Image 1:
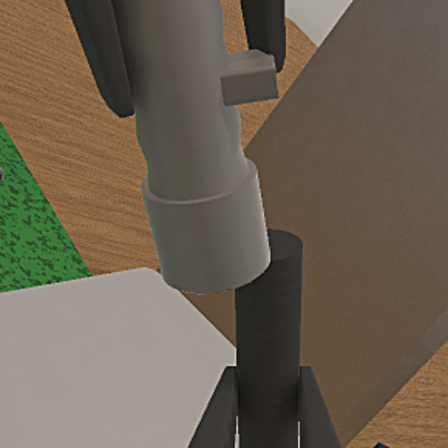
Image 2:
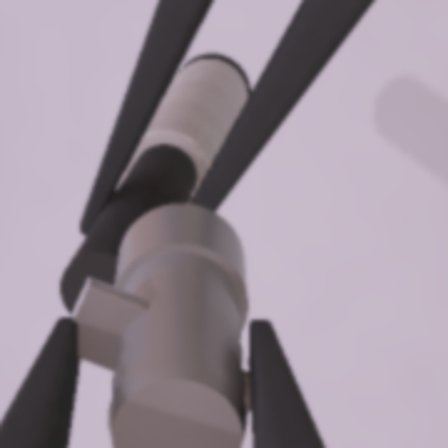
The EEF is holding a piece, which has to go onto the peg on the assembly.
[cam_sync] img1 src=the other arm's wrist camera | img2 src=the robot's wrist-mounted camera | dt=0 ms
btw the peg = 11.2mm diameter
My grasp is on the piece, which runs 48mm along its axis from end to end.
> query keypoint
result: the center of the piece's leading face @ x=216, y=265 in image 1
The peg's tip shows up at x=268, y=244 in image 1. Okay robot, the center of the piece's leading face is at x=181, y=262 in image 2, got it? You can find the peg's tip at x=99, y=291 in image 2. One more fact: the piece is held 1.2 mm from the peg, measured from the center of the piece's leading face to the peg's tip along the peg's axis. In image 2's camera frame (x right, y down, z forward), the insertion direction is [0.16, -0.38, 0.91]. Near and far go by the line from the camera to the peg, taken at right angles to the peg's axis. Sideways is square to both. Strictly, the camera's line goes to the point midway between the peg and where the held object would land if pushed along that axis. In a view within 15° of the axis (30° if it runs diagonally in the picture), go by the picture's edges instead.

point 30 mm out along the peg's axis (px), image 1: x=268, y=54
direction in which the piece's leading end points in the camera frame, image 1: [0.13, 0.80, 0.58]
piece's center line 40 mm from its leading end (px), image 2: x=177, y=402
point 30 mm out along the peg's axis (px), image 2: x=48, y=382
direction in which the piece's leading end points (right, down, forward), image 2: [0.03, -0.42, 0.91]
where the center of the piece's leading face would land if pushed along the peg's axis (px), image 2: x=183, y=259
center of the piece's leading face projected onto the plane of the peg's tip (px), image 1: x=216, y=273
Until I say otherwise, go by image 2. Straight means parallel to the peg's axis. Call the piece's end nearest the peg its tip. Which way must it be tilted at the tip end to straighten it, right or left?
right
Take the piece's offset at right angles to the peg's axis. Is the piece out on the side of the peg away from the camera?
No
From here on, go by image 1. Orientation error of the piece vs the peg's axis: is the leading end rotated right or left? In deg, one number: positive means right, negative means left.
8.1
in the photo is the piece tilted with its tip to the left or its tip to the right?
right
